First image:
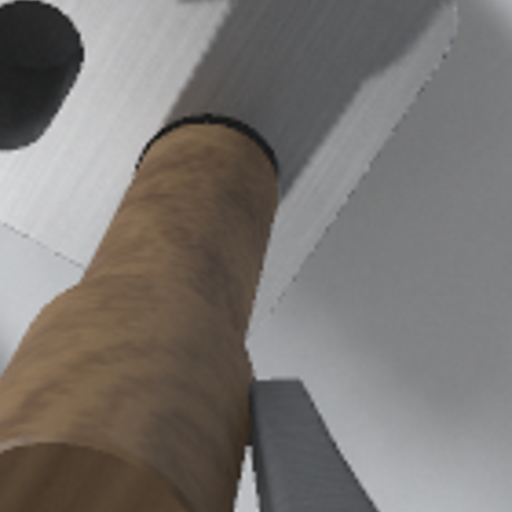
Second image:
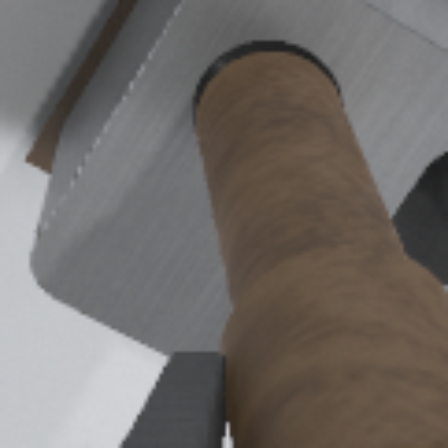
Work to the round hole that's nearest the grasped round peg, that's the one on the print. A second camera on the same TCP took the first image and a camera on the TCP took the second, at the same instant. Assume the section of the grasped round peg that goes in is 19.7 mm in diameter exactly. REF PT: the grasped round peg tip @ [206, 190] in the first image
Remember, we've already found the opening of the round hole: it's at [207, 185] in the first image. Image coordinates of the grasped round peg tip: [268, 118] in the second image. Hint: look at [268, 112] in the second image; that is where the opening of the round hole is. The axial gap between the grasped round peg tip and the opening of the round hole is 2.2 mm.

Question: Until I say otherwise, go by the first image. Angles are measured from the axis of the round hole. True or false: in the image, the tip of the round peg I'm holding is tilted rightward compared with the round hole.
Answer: True
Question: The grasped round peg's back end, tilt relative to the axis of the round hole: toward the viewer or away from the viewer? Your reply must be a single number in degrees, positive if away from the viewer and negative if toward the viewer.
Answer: -1
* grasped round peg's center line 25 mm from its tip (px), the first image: [183, 254]
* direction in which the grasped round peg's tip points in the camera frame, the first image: [0.17, -0.35, 0.92]
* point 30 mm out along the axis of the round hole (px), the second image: [273, 201]
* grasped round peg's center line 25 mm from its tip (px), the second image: [292, 195]
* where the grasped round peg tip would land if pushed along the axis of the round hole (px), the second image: [268, 112]
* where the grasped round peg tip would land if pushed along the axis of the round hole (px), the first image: [207, 185]
